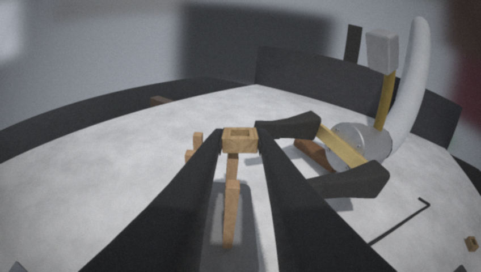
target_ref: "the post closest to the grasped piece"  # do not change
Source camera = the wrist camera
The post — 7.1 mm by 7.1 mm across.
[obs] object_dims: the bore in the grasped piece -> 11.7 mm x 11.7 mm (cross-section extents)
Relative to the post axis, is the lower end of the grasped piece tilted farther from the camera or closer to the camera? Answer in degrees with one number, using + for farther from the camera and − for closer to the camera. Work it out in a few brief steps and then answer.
Lower end at (240, 146)
10 mm back along its center line: (240, 131)
If it were straight, that would be at (241, 132)
The difference has a component of 0.5 px farther from the camera
At about 0.67 px/mm, that's 0.5 / 0.67 = 0.7 mm
Its top leans asin(0.7 / 10) = 4° that way, so its lower end points closer to the camera
Final answer: -4
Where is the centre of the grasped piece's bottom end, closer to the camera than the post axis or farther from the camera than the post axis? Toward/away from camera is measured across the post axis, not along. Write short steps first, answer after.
Lower end at (240, 146), post at (233, 155)
Gap along the axis ≈ 5.2 mm
Pushed straight on, it lands at (239, 152)
Its miss has a component of 3.1 px farther from the camera
Scale that way ≈ 0.8 px/mm
Offset = 3.1 / 0.8 = 3.9 mm
Final answer: Farther
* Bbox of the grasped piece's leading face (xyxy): [222, 139, 257, 153]
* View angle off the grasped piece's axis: 65°
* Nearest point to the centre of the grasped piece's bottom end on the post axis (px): (233, 148)
